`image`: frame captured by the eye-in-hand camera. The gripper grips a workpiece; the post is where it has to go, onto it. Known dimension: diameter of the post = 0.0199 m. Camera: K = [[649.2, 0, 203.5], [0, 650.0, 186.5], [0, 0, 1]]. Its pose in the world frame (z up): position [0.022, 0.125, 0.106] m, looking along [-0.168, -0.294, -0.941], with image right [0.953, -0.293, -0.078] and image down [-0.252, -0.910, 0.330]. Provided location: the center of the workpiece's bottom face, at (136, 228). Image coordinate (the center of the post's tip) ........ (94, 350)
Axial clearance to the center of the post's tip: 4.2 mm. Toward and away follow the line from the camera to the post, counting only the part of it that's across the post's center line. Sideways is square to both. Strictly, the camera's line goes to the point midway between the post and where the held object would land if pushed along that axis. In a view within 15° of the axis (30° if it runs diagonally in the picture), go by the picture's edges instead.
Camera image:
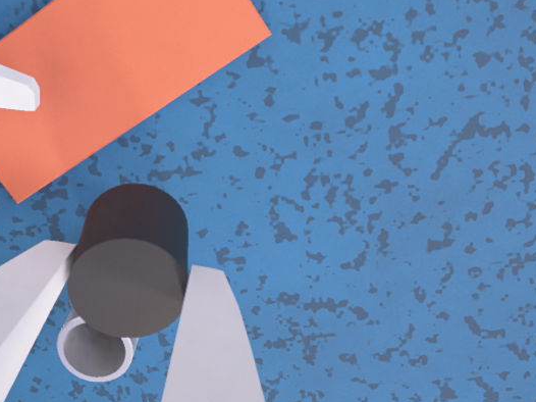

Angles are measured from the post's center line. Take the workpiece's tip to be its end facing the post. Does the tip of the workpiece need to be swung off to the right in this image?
Yes.

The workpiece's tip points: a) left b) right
a

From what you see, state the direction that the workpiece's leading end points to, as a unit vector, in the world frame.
[-0.06, 0.15, -0.99]

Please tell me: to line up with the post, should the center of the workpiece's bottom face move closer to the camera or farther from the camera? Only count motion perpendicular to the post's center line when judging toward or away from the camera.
farther

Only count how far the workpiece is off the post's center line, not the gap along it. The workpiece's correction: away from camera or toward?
Away from the camera.

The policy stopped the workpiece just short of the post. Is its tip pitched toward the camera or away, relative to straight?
Its tip is pitched toward the camera.

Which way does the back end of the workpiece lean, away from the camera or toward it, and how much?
Away from the camera, 4.6 degrees.

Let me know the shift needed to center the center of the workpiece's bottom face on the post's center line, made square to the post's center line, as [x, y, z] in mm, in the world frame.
[-22.9, -30.5, 0.0]

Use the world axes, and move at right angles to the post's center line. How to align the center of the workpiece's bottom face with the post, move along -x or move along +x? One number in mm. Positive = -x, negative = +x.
23
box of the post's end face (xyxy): [56, 316, 132, 382]
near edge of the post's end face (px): (107, 319)
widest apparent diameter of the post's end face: 78 px
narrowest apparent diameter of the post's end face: 65 px
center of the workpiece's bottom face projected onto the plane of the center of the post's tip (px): (139, 221)
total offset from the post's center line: 38 mm
